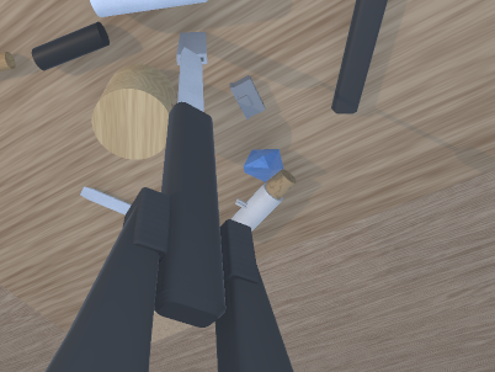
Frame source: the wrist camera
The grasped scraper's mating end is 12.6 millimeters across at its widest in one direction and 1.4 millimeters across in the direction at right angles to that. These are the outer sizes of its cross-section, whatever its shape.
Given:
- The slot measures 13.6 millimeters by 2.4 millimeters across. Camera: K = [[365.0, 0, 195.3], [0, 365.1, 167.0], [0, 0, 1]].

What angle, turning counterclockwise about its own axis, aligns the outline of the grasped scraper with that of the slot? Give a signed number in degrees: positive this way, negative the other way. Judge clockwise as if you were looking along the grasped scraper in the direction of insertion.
+35

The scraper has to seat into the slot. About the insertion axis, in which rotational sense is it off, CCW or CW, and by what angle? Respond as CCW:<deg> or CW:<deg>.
CW:35

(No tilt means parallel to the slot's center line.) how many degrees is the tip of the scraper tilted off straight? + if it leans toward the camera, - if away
+6°

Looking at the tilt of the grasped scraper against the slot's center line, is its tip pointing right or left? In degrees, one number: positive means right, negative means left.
-1

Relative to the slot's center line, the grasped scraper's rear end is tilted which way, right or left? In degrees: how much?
1 degree right

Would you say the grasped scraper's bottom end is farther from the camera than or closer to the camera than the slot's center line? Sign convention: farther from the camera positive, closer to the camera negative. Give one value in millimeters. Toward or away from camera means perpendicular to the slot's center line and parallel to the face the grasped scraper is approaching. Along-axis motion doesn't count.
-5

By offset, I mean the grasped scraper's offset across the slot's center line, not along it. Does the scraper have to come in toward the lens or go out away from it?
out

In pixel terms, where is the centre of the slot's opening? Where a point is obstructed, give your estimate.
[192, 59]

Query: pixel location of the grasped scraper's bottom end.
[191, 52]

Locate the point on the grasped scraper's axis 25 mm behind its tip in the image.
[191, 71]

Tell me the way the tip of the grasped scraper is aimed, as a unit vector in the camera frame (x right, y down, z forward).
[0.00, -0.64, 0.77]

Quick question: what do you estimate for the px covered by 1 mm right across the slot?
1.8

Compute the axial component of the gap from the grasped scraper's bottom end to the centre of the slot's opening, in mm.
2

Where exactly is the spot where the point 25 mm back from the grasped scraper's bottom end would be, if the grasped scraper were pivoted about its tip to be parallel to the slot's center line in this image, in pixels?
[190, 67]

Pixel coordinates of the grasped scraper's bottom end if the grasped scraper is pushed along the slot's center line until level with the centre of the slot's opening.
[191, 50]
